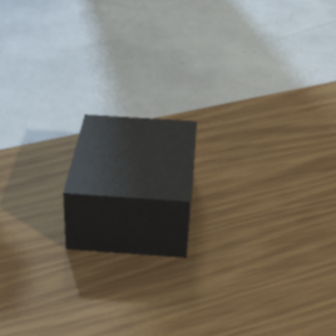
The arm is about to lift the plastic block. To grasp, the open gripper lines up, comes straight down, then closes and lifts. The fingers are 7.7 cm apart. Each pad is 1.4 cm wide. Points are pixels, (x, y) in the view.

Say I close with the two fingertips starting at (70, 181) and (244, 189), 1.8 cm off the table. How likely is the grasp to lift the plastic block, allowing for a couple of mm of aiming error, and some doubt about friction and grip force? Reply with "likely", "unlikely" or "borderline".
borderline
